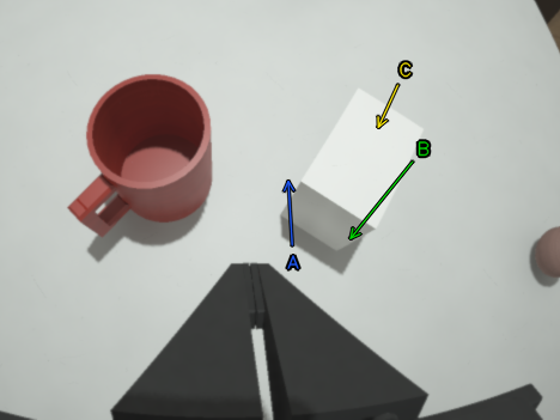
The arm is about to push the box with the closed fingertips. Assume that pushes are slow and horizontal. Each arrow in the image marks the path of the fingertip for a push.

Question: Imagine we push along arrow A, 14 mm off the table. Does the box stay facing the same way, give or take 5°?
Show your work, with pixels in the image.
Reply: The push goes from (292, 245) to (288, 181).
In the image, it goes mostly up.
The center of mass is at (348, 175). Projected to the push's height, it's at (338, 186).
The push's line passes left of the center of mass.
Pushing up, left of the center of mass, turns it clockwise.
Answer: No
